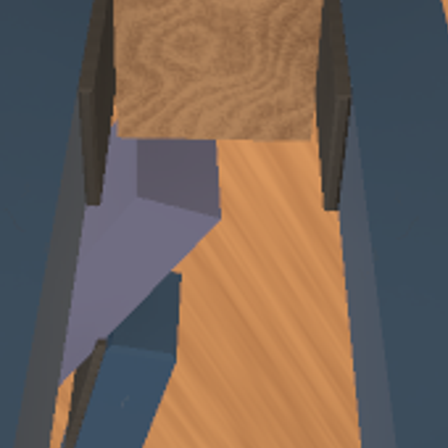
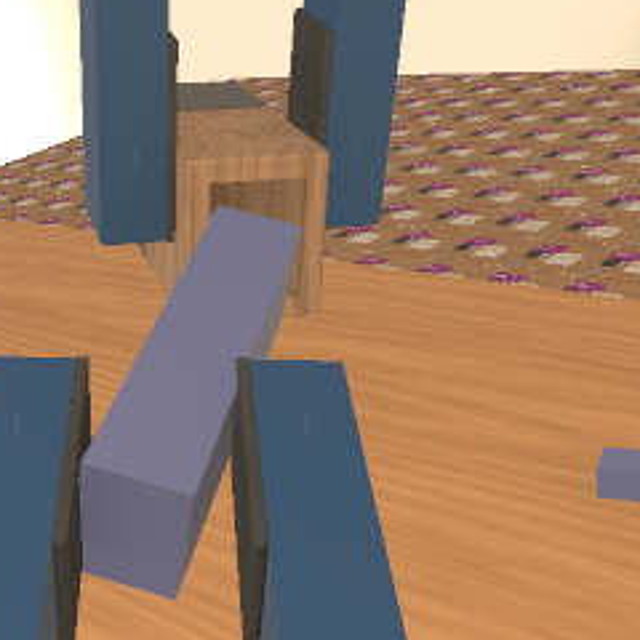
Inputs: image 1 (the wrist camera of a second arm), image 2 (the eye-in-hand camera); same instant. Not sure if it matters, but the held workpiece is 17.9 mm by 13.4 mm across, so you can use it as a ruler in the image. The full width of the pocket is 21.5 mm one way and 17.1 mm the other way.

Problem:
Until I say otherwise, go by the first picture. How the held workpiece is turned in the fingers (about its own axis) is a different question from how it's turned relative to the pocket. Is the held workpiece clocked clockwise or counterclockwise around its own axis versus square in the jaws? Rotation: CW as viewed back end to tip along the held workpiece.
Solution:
Clockwise
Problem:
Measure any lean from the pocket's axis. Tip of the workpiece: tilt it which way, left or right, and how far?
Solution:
28.1° to the left
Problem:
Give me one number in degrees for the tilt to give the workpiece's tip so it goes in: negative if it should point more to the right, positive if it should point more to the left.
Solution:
+28.1°
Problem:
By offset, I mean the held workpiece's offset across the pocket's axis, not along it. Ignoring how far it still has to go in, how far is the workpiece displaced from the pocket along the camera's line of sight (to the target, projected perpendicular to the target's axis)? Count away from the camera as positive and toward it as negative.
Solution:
-1.2 mm
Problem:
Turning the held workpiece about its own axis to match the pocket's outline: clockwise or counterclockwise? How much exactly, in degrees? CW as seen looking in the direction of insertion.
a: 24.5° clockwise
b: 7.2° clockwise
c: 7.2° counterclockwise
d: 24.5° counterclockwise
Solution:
c
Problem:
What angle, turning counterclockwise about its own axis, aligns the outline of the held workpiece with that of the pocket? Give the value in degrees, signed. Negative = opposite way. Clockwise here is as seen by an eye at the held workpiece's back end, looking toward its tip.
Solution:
7.2
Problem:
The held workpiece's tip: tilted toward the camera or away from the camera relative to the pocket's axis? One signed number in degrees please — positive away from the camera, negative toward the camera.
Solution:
-12.1
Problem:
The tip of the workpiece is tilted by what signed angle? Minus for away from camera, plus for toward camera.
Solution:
+12.1°
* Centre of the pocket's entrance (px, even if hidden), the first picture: [215, 74]
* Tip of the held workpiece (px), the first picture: [177, 155]
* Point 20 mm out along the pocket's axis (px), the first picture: [212, 182]
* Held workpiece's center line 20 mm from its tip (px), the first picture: [117, 225]
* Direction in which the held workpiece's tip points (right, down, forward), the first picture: [0.50, -0.64, -0.59]
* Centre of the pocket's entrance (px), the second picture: [256, 241]
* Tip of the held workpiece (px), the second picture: [250, 264]
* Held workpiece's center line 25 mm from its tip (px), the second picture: [211, 351]
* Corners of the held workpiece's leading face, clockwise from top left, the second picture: [218, 205], [301, 225], [281, 320], [202, 299]
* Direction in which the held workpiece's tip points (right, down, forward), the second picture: [0.27, -0.60, 0.76]
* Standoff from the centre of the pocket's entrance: 13.8 mm
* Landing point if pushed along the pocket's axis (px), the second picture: [227, 236]
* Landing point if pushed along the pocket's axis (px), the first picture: [178, 78]
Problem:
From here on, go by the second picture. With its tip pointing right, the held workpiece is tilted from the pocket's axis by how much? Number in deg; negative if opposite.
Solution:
28.3
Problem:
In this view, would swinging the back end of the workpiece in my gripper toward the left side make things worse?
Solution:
Yes
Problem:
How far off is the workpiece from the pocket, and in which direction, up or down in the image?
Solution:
1.3 mm up
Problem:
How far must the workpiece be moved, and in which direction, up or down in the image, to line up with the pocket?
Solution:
1.3 mm down
